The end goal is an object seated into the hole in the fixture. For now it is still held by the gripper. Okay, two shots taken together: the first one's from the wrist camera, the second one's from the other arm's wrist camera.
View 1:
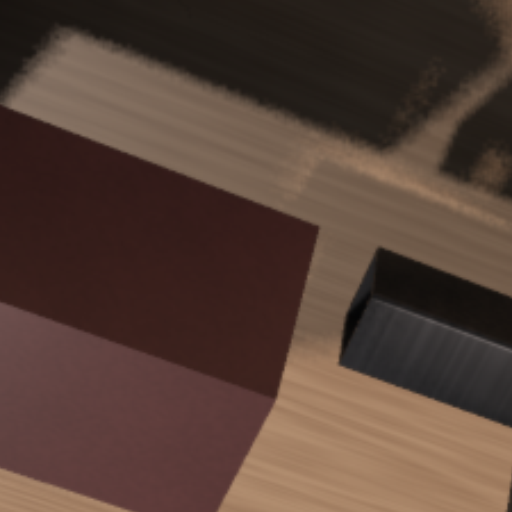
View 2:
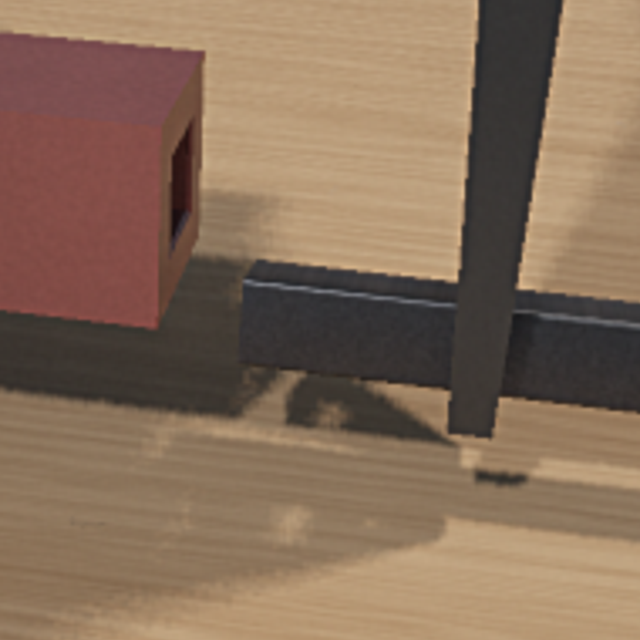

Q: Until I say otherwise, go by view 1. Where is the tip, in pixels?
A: (358, 305)

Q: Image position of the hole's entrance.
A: (262, 381)

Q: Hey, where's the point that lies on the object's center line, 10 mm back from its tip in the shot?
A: (445, 337)

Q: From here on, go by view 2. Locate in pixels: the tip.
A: (247, 310)

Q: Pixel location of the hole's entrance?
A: (181, 185)

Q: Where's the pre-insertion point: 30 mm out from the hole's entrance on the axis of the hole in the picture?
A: (458, 215)

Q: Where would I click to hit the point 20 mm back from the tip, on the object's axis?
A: (426, 331)

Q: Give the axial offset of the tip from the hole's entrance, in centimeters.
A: 0.78

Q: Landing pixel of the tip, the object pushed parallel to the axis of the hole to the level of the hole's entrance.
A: (178, 302)

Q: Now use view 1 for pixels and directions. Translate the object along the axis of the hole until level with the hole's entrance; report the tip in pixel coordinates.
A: (288, 279)

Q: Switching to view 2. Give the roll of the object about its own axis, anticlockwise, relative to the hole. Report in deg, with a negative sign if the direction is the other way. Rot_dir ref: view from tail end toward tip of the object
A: -13

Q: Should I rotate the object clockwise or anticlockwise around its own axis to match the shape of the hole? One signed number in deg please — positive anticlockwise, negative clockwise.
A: 13

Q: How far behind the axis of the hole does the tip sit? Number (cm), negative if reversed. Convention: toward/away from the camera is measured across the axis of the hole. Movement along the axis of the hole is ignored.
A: 0.66

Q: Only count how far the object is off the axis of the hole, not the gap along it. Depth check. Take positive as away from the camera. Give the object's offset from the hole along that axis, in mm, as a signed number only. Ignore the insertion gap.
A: +6.6

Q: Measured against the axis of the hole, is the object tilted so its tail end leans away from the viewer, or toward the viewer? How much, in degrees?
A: 0°

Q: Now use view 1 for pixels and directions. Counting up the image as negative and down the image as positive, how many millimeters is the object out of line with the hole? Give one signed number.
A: -10.6 mm

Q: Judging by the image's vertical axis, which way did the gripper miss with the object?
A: Up
